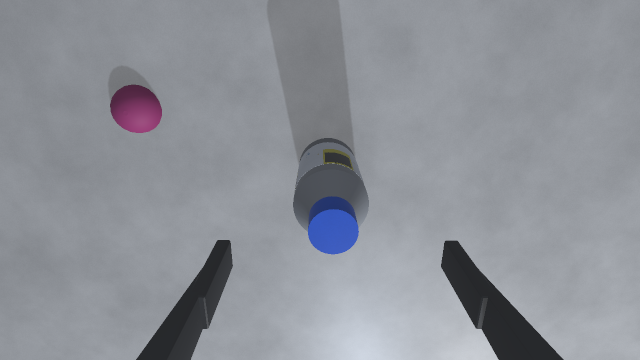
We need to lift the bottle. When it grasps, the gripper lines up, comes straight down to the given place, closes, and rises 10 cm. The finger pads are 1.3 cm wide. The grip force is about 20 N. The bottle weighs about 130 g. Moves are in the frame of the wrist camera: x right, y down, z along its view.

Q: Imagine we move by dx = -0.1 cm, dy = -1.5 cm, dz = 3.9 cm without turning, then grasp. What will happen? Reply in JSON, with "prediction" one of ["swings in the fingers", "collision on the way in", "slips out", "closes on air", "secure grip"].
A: {"prediction": "secure grip"}

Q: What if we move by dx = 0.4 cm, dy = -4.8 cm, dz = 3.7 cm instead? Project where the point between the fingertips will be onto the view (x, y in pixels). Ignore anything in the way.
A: [341, 160]

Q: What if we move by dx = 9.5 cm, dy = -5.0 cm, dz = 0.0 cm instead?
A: [530, 151]

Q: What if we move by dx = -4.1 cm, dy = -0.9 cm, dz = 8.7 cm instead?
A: [276, 216]

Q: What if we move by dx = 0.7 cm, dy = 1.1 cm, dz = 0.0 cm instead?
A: [352, 276]
